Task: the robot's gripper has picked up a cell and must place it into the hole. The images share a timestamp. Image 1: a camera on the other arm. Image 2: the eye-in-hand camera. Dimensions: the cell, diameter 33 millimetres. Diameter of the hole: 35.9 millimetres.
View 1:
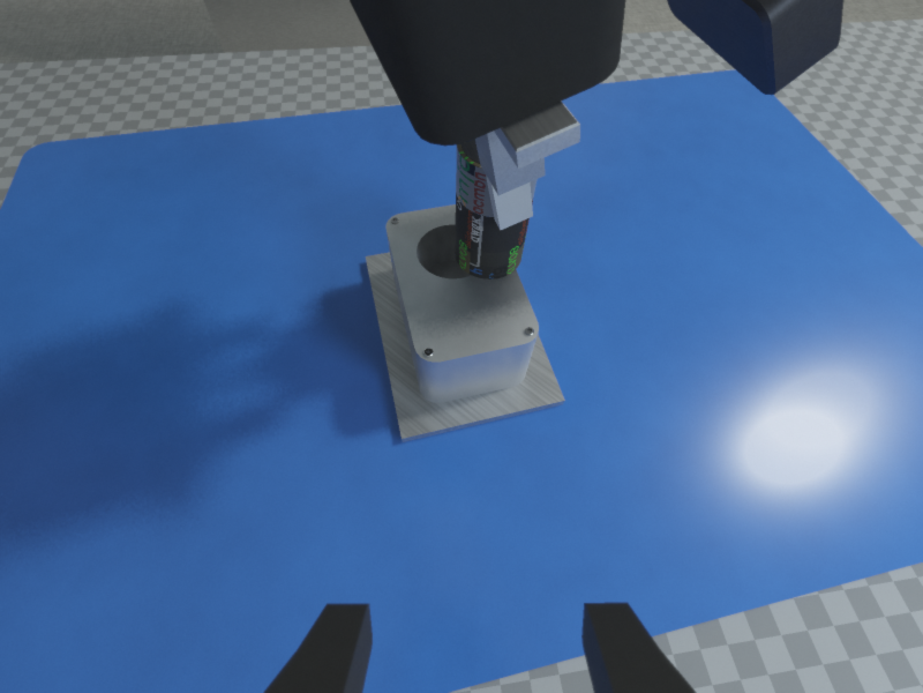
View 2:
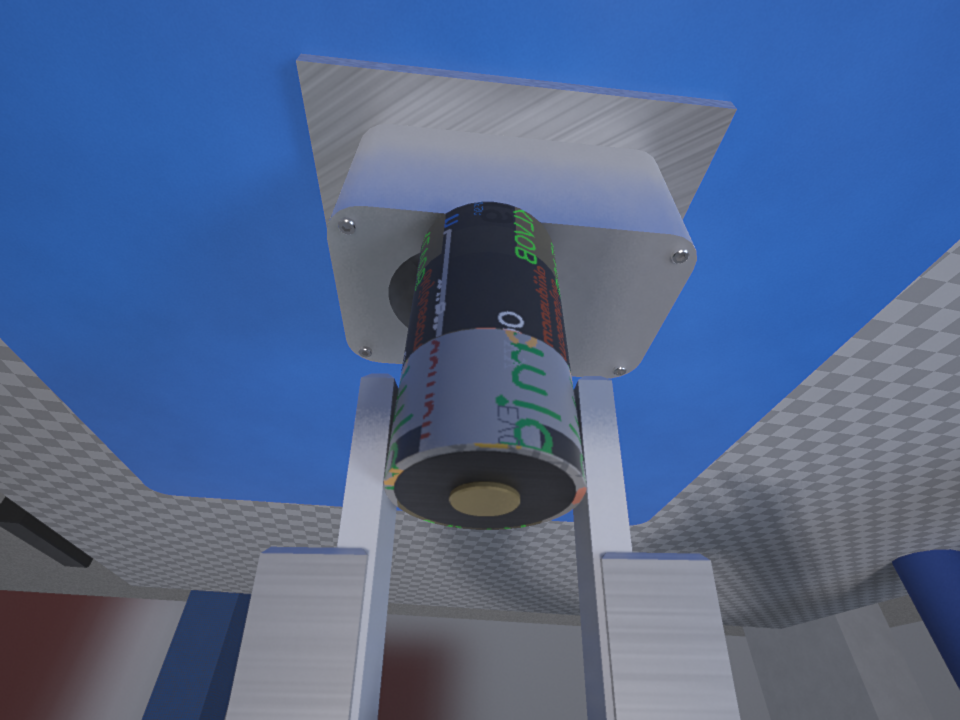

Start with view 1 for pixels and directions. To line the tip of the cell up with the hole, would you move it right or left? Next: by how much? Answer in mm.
Left, 17.7 mm

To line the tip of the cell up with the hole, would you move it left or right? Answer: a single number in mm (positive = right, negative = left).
-17.7

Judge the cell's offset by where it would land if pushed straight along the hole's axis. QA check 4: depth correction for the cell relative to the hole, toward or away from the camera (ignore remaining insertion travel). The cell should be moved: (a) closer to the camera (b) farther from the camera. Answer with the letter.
b

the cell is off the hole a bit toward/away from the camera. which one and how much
toward, 2.3 mm
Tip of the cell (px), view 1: (488, 253)
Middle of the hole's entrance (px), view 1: (452, 250)
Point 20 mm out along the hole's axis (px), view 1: (452, 220)
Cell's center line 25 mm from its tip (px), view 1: (492, 214)
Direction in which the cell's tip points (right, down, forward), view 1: [-0.02, 0.52, 0.86]
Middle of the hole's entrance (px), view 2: (453, 300)
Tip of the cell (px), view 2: (487, 260)
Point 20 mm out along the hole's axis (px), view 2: (449, 356)
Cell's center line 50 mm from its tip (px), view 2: (485, 437)
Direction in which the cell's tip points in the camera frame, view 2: [0.02, -0.77, 0.64]
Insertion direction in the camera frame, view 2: [0.02, -0.77, 0.64]
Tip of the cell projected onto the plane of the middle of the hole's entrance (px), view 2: (487, 255)
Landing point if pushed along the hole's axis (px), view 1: (488, 256)

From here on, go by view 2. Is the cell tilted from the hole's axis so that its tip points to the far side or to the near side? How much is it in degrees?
0 degrees
